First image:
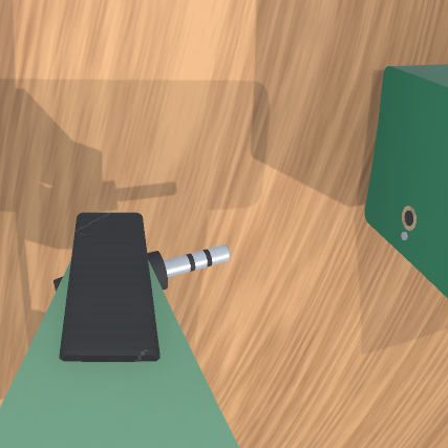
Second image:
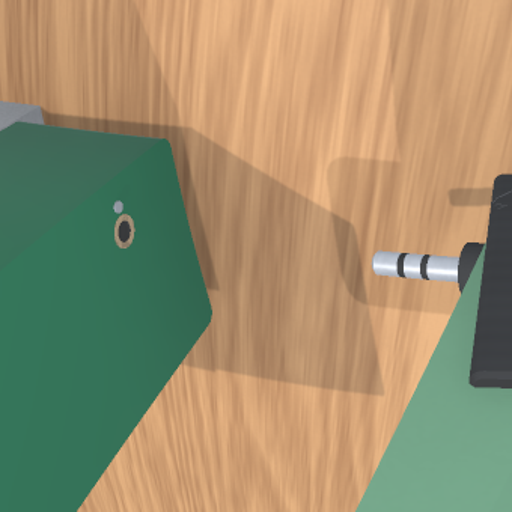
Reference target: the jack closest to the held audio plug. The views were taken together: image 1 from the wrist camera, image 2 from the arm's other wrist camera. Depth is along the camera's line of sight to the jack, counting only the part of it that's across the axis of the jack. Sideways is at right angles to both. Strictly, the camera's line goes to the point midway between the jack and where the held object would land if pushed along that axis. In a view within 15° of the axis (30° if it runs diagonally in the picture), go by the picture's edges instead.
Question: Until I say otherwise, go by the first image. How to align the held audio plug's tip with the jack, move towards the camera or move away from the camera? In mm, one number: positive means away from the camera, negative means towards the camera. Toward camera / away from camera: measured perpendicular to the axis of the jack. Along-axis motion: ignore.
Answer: +0.2
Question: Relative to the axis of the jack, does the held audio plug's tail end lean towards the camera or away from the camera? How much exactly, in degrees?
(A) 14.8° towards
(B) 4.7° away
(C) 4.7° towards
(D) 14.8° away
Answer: C
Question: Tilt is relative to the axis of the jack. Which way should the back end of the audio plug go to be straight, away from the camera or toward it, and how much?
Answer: Away from the camera, 4.7 degrees.
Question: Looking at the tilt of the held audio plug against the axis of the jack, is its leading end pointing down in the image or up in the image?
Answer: Up
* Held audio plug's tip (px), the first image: [228, 252]
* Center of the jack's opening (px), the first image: [409, 218]
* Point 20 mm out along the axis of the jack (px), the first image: [336, 231]
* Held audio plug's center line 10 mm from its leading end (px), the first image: [181, 264]
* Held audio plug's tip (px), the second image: [375, 262]
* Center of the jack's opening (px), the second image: [124, 231]
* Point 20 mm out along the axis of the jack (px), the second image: [226, 247]
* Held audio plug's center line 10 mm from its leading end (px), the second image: [440, 268]
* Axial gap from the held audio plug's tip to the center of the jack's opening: 44.7 mm
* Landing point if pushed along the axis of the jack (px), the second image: [120, 228]
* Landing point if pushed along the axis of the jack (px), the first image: [410, 223]
